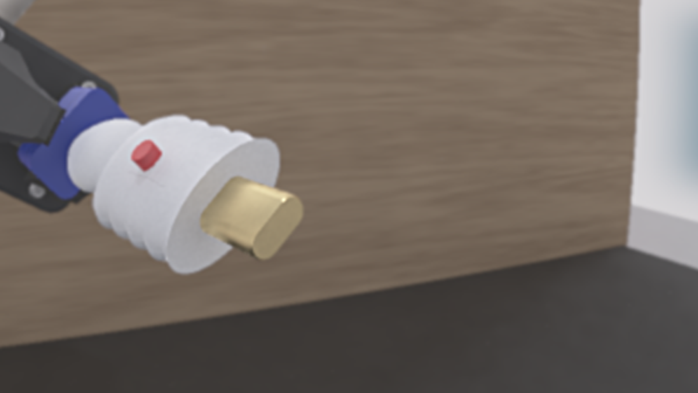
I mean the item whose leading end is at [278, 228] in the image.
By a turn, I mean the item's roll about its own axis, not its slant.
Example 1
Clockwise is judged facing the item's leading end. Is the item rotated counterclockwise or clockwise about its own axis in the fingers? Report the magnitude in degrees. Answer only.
16 degrees clockwise

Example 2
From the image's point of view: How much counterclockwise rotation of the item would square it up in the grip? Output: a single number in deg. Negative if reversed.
16
